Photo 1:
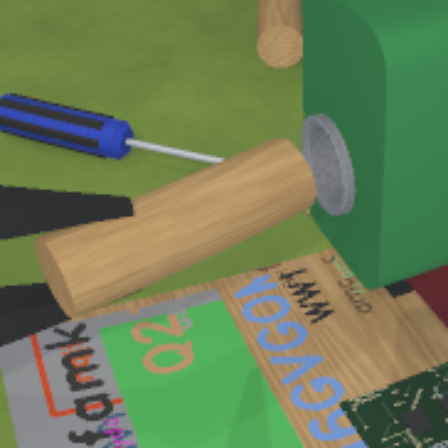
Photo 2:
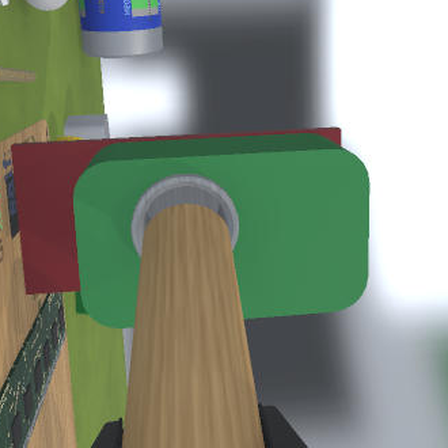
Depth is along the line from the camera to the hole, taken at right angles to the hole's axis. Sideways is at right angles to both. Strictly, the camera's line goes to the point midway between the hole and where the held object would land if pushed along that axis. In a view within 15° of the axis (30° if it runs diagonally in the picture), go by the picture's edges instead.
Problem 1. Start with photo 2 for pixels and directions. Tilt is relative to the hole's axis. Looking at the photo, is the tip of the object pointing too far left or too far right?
It's pointing too far right.
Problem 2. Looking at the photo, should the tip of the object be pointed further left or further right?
It should be pointed further left.
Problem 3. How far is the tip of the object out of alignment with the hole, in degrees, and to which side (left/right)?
2.0 degrees, right
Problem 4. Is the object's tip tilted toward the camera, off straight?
Yes.
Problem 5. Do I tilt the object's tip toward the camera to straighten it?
No.
